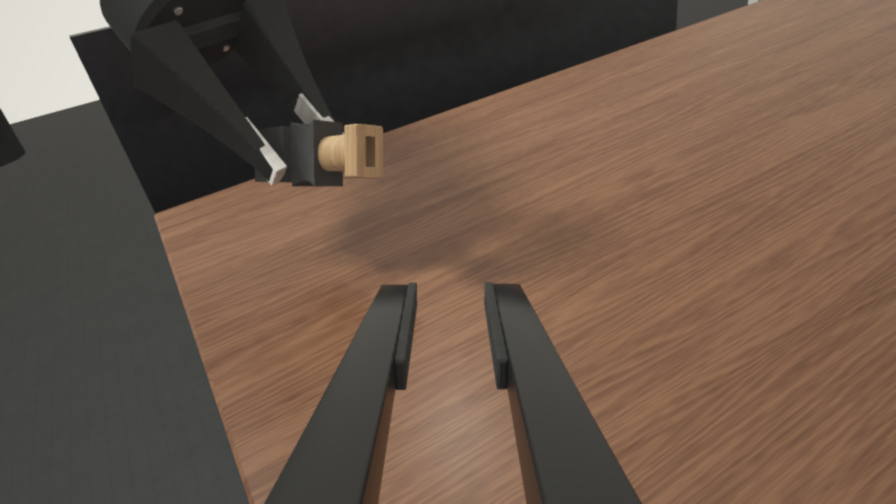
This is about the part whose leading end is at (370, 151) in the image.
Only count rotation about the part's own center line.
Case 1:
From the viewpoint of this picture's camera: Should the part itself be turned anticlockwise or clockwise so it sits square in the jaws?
anticlockwise

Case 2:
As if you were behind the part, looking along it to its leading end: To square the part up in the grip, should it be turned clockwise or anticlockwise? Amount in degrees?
26 degrees clockwise

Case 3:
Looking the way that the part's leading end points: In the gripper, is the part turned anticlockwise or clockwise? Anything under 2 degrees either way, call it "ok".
anticlockwise
